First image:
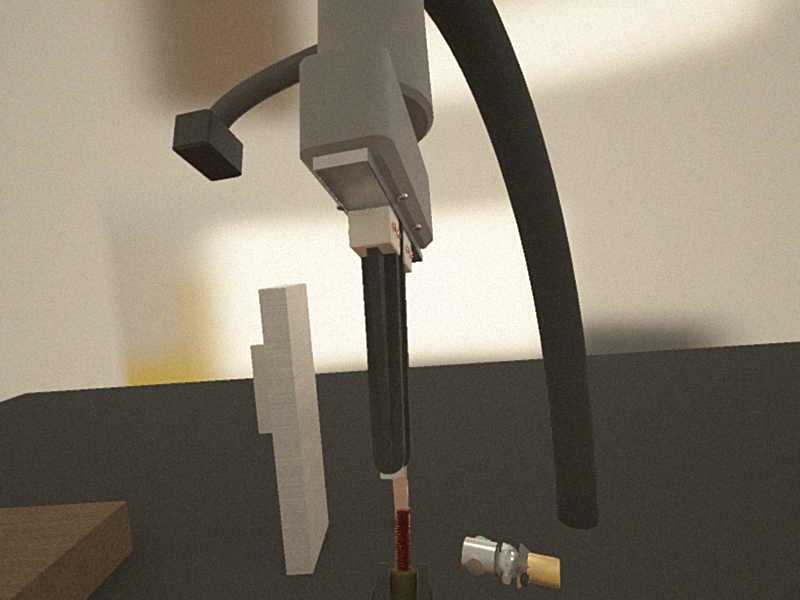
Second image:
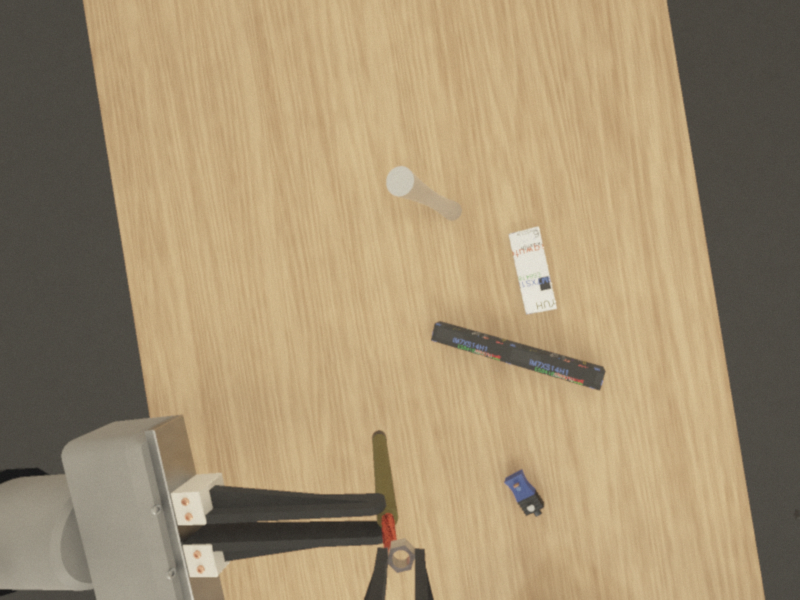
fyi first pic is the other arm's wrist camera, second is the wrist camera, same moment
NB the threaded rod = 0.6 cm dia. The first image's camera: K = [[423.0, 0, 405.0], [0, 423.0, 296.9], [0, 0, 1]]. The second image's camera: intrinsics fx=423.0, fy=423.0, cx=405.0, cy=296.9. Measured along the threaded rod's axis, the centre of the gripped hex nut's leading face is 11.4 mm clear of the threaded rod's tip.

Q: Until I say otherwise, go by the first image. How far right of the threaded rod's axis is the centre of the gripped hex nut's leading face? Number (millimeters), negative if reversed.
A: -4.2
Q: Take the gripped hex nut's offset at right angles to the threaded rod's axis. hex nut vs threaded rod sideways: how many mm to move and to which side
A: 4.2 mm, right
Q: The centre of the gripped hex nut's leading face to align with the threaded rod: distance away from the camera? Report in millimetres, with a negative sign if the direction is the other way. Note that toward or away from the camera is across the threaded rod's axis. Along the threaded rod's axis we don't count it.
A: -4.5
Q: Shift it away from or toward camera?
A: Toward
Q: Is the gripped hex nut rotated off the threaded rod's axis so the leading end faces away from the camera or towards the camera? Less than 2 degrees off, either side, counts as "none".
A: Away
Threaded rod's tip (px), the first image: (402, 508)
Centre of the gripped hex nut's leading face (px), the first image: (392, 477)
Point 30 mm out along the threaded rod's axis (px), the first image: (402, 429)
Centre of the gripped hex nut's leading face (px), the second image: (401, 551)
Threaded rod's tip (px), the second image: (390, 546)
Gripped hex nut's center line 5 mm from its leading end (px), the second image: (400, 559)
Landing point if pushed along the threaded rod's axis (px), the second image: (398, 533)
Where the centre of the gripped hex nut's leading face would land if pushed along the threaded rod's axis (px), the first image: (392, 507)
